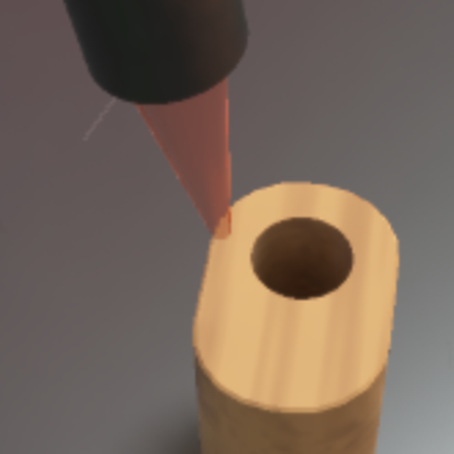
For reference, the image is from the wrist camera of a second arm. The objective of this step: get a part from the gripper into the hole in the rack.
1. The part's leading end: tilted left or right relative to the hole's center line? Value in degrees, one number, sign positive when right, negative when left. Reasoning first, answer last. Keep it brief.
Leading end at (221, 231)
30 mm back along its center line: (163, 30)
If it were straight, that would be at (212, 24)
The difference has a component of 49.2 px left
At about 11.32 px/mm, that's 49.2 / 11.32 = 4.3 mm
Its top leans asin(4.3 / 30) = 8° that way, so its leading end points right
So: 8
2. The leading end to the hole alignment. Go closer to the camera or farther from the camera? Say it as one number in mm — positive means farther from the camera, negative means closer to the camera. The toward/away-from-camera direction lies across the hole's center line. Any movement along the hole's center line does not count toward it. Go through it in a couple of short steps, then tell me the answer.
Leading end at (221, 231), hole at (302, 257)
Gap along the axis ≈ 14.4 mm
Pushed straight in, it lands at (224, 309)
Its miss has a component of 51.5 px closer to the camera
Scale that way ≈ 7.03 px/mm
Offset = 51.5 / 7.03 = 7.3 mm
So: 7.3
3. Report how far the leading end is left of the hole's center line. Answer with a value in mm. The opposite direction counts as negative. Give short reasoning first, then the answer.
Leading end at (221, 231), hole at (302, 257)
Gap along the axis ≈ 14.4 mm
Pushed straight in, it lands at (224, 309)
Its miss has a component of 77.6 px left
Scale that way ≈ 8.64 px/mm
Offset = 77.6 / 8.64 = 9.0 mm
So: 9.0
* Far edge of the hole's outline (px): (301, 217)
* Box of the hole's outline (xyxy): [250, 217, 353, 299]
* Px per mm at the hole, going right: 8.5
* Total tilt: 8 degrees
